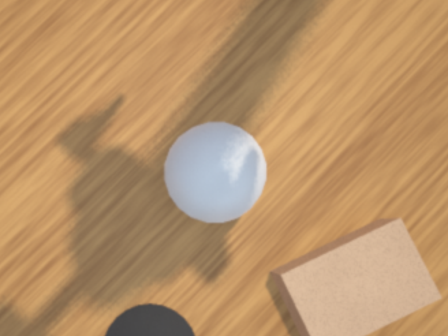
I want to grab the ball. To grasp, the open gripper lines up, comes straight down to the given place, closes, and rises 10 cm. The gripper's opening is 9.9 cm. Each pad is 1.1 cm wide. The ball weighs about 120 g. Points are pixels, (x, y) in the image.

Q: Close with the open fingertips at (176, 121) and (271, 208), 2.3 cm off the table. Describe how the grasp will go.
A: It's held firmly, and lifts cleanly.
